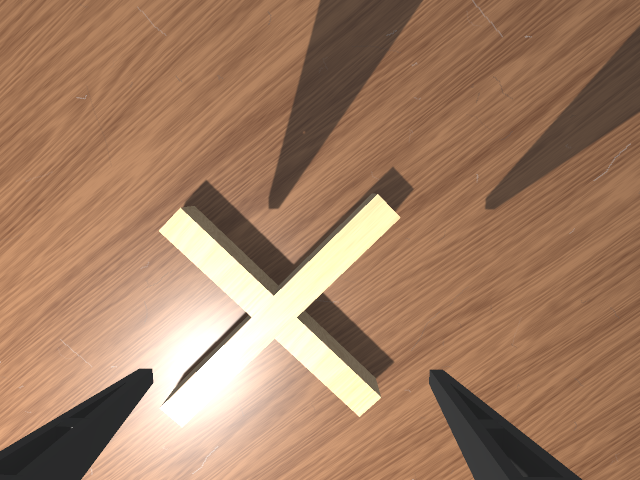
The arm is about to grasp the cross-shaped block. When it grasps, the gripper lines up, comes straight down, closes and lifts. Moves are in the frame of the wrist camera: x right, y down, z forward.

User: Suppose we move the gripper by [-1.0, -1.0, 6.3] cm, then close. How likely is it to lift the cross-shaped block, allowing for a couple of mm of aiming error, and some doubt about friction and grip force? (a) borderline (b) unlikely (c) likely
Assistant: c

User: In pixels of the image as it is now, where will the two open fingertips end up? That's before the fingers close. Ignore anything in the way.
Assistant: [194, 307] and [371, 307]
